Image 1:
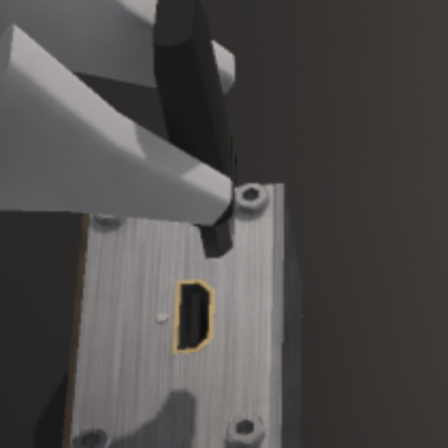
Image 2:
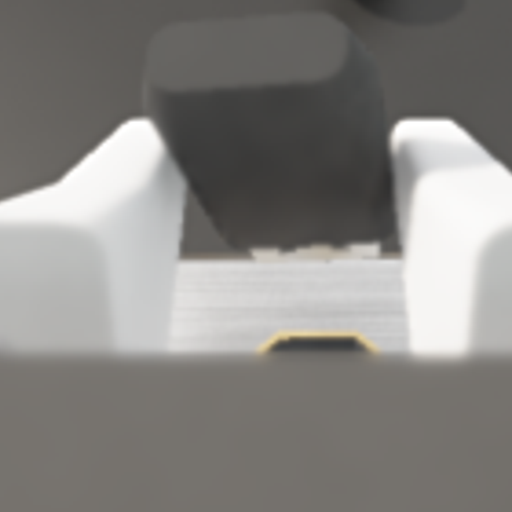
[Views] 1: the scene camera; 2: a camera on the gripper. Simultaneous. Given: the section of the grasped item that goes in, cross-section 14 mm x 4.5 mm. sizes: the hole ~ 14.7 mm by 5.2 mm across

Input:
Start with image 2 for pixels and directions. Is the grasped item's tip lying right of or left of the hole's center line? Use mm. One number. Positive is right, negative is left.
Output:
0
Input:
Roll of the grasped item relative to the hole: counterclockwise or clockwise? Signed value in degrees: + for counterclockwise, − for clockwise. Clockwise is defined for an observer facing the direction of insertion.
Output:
0.0
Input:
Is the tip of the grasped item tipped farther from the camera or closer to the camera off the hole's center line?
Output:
farther
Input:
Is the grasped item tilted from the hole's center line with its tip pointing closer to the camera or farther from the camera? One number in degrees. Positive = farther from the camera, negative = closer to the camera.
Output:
1.6
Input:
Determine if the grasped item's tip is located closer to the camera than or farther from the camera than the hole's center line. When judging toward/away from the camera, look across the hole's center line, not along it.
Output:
farther
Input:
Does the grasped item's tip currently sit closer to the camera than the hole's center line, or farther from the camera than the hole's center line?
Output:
farther
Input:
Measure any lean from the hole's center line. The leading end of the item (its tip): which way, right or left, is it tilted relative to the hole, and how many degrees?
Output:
Right, 6.6°
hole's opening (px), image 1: [194, 315]
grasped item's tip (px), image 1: [221, 230]
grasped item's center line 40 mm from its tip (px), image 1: [180, 43]
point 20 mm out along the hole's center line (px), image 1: [177, 240]
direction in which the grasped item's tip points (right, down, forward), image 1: [0.06, 0.78, 0.62]
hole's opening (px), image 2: [318, 356]
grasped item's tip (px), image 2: [318, 243]
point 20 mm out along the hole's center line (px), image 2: [316, 311]
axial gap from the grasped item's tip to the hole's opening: 22 mm
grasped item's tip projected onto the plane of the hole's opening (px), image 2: [319, 300]
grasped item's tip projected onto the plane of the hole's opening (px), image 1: [238, 313]
